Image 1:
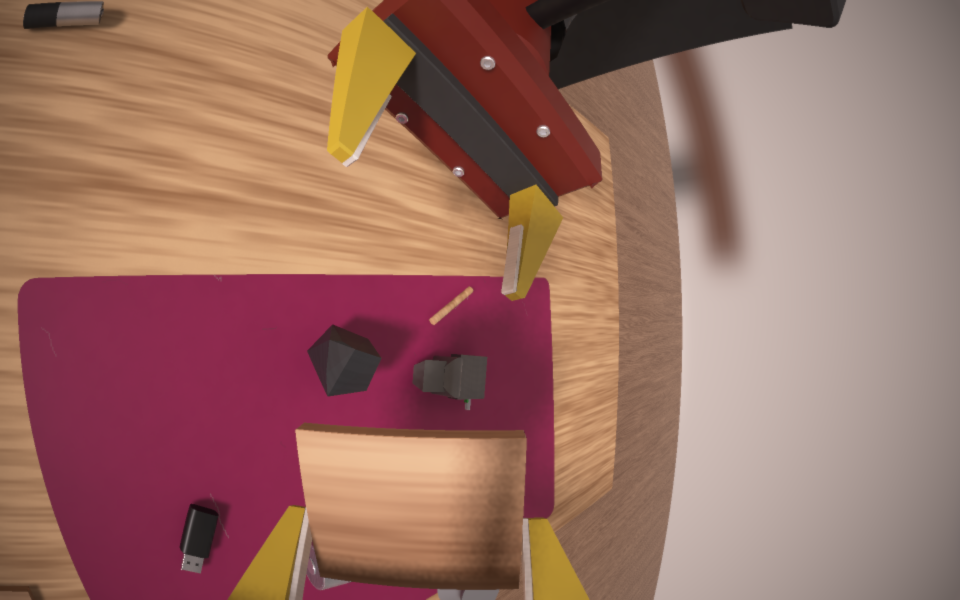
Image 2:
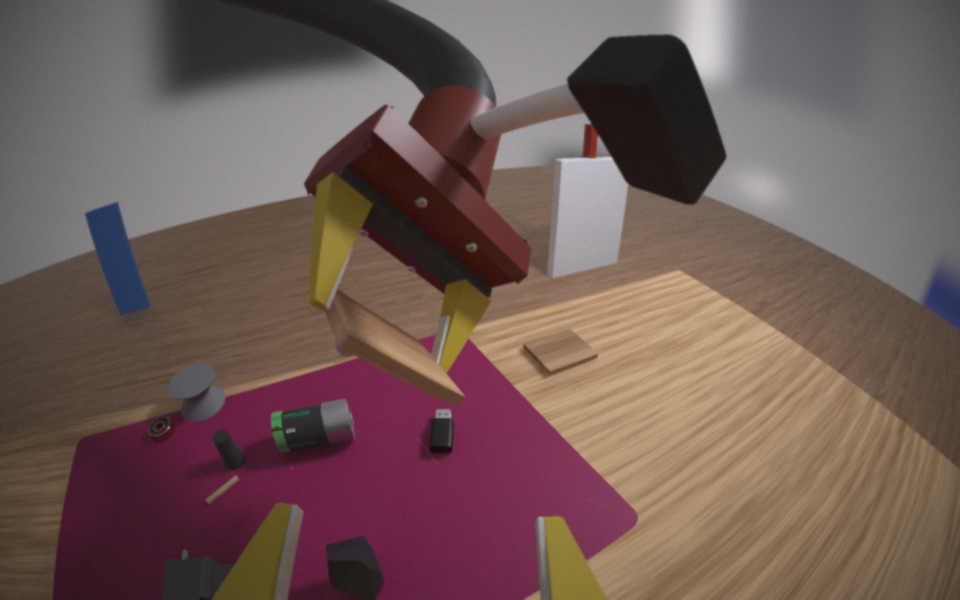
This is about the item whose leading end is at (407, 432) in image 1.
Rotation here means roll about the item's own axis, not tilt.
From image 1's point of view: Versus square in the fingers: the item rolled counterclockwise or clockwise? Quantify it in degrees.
0°
